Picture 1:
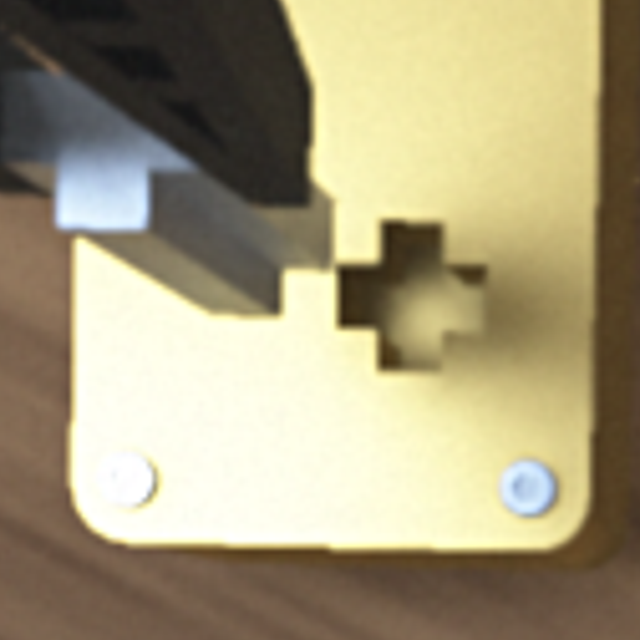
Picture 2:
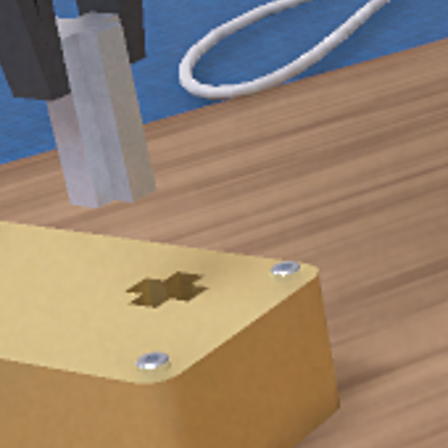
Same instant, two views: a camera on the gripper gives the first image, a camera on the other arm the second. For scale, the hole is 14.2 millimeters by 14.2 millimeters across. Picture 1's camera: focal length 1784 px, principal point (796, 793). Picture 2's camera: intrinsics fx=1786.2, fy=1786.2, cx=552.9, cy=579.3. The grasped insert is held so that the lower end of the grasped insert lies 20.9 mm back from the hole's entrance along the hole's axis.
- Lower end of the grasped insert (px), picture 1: (250, 232)
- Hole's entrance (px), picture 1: (410, 296)
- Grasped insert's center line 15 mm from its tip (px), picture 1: (178, 177)
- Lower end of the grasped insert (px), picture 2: (112, 191)
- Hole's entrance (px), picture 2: (166, 289)
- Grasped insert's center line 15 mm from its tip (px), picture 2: (92, 103)
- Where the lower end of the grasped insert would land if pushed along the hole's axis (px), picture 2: (138, 307)
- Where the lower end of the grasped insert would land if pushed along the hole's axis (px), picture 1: (328, 293)
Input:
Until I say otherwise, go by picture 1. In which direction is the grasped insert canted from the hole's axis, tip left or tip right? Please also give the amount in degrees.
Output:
0°
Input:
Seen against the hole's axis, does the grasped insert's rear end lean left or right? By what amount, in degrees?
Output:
0°
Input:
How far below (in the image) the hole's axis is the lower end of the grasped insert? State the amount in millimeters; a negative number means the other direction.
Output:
-0.4
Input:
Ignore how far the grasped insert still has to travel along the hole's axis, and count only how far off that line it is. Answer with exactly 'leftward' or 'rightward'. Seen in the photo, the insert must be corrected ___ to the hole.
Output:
rightward
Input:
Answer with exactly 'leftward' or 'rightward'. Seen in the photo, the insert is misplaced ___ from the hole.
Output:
leftward
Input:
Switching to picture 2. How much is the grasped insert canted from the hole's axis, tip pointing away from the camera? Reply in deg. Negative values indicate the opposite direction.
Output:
0
